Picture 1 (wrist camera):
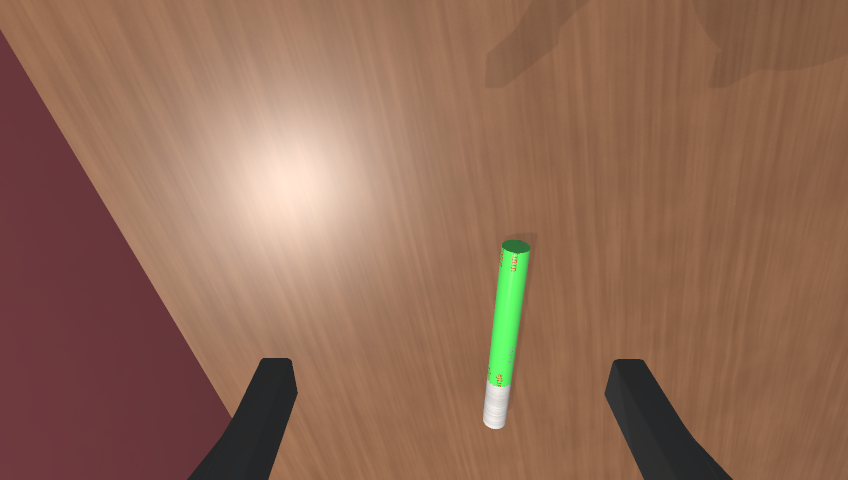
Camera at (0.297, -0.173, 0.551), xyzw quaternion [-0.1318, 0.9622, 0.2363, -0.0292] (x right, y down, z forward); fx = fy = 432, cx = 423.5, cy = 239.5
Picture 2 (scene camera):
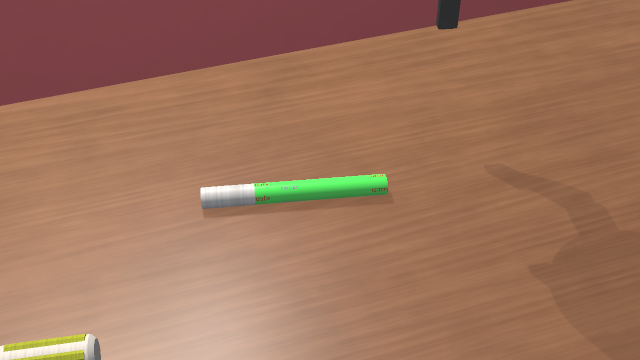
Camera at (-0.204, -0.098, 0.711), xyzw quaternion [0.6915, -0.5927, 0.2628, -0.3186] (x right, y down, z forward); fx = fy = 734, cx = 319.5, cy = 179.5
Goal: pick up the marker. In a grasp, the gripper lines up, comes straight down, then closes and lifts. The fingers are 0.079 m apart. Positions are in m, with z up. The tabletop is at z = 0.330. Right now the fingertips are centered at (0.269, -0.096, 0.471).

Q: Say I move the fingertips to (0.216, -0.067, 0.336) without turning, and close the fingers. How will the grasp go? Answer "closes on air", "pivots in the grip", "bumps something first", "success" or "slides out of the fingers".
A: success

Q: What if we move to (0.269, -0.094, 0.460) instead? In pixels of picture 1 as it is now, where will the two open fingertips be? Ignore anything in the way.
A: (304, 354) and (589, 355)

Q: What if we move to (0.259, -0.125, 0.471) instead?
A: (359, 295) and (709, 296)

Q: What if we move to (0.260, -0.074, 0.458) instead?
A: (328, 403) and (587, 404)

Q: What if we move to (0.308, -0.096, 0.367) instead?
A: (273, 190) and (446, 190)

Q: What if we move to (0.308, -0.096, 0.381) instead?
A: (262, 202) and (447, 202)

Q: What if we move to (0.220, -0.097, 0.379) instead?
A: (459, 247) and (634, 247)

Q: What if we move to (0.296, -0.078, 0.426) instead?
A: (248, 304) and (470, 304)

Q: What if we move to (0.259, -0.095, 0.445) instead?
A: (349, 323) and (605, 324)
